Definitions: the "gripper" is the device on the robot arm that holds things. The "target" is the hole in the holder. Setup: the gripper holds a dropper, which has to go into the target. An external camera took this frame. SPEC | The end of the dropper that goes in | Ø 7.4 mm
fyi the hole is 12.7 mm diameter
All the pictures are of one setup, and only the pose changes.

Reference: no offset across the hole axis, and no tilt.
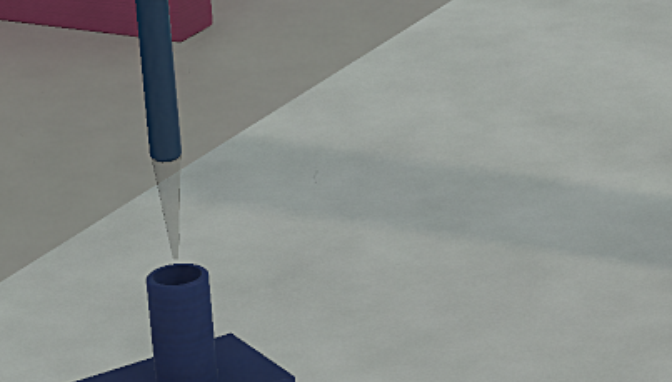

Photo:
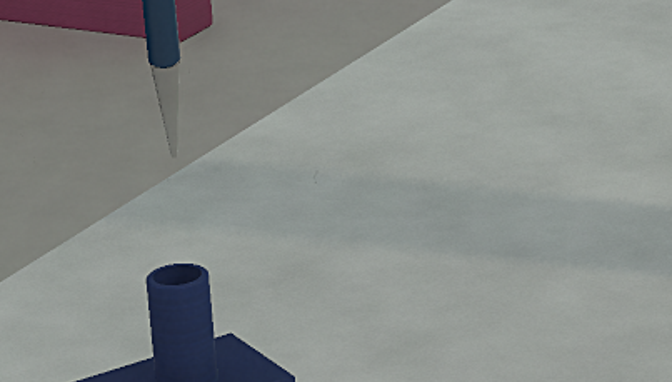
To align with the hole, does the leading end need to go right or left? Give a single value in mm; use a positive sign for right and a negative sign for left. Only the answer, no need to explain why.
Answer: -2.0
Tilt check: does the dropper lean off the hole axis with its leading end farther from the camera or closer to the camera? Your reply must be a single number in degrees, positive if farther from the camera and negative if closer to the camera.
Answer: 9.9
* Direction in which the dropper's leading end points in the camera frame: [0.02, 0.89, 0.46]

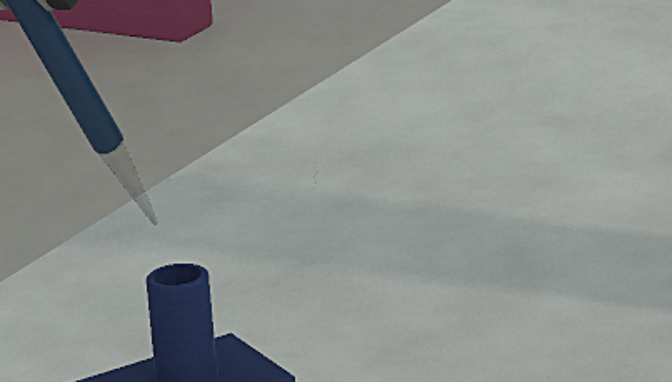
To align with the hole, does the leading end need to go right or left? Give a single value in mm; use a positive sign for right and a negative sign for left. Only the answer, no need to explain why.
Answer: 4.3
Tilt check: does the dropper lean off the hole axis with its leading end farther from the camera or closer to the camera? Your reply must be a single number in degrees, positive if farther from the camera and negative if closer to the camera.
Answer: 14.8
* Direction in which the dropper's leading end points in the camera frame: [0.34, 0.76, 0.55]

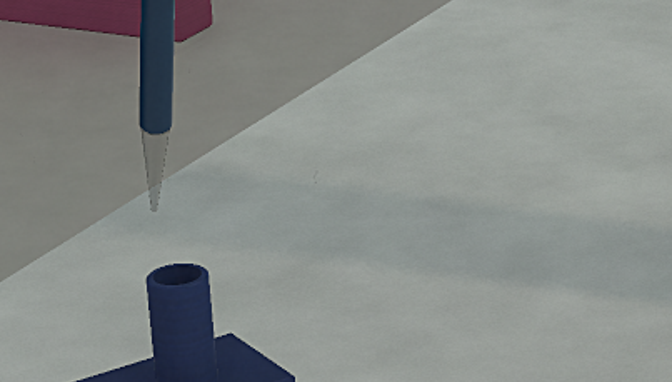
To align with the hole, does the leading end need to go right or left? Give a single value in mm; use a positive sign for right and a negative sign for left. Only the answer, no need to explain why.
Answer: 4.3
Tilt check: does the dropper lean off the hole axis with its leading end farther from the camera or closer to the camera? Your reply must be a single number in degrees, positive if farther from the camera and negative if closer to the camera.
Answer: 19.9
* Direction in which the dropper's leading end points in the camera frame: [-0.10, 0.80, 0.59]

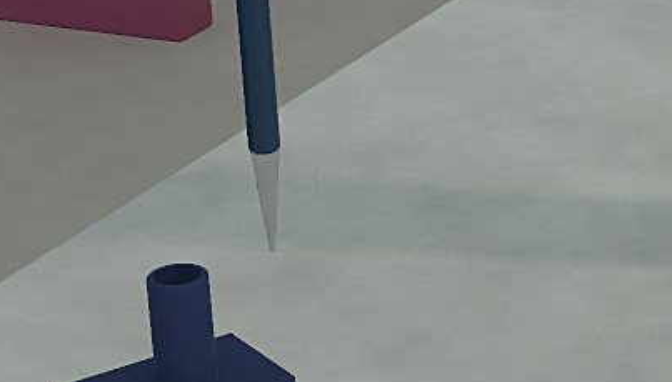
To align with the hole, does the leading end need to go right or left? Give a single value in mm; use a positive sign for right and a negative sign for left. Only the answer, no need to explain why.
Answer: -24.8
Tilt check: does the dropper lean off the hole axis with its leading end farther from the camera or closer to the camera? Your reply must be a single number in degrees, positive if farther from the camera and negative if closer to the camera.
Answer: 0.0
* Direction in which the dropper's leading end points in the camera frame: [0.04, 0.95, 0.30]

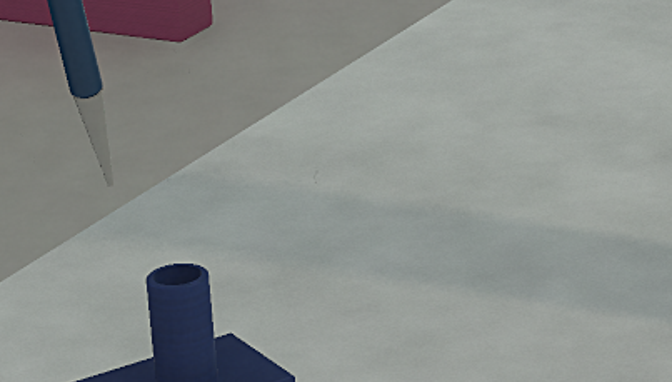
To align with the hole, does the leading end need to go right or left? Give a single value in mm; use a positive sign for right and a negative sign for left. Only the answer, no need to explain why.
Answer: 14.5
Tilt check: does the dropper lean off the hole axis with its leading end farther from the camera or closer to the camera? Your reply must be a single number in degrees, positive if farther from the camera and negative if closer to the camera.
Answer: 10.6
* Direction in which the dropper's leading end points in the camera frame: [0.13, 0.87, 0.48]

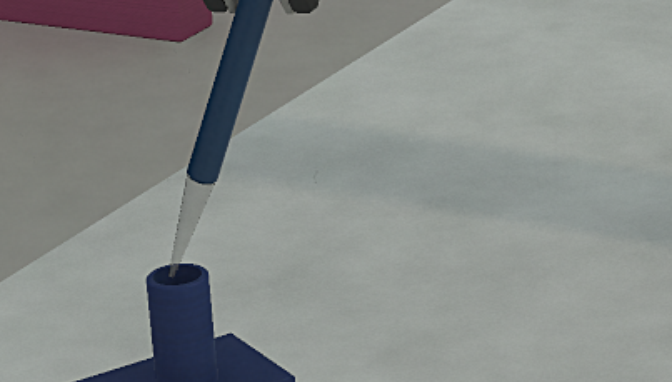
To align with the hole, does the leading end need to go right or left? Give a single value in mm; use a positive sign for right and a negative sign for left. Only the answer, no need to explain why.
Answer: 1.6
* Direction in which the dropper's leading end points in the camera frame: [-0.31, 0.92, 0.26]

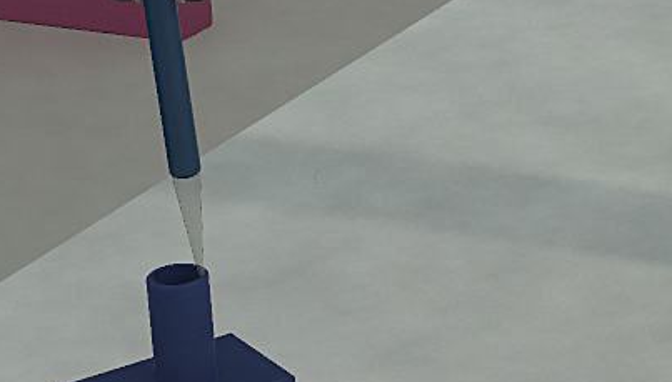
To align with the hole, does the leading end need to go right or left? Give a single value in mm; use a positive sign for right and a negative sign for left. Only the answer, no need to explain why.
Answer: -6.1
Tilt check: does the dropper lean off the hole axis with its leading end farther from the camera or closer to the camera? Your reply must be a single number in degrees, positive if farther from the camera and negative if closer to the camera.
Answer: -1.0
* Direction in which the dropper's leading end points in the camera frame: [0.10, 0.95, 0.29]
